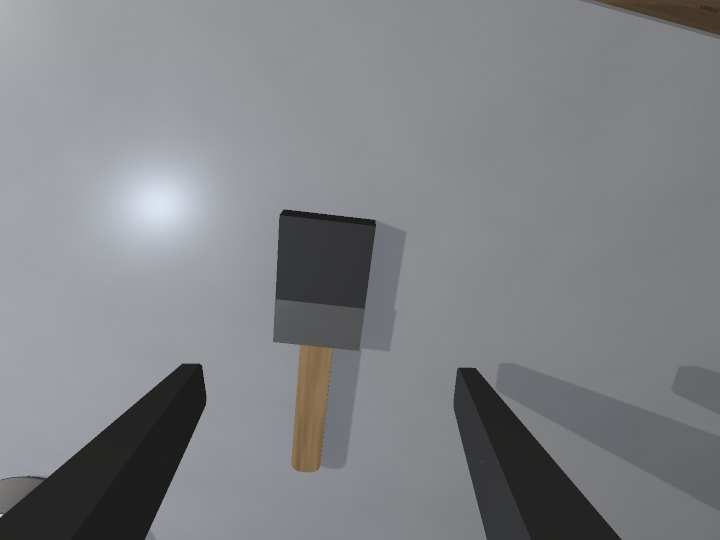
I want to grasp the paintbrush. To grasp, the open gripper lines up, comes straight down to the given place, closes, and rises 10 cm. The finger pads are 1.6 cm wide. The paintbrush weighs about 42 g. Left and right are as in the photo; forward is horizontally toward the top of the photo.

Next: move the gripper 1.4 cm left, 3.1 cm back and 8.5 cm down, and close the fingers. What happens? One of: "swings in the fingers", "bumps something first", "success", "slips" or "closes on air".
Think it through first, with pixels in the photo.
Open fingertips: (240, 333) and (394, 336)
Their height above the table: 0.9 cm
Way in: clear.
The fingers overlap it by 0.4 cm from their tips.
Width at the pads: 4.7 cm
Once gripped, the pads press on it head-on.
Weight: about 42 g
Center of mass: (318, 332), 0.2 cm horizontally from the middle of where it's gripped
The pads can hold that.
Answer: success
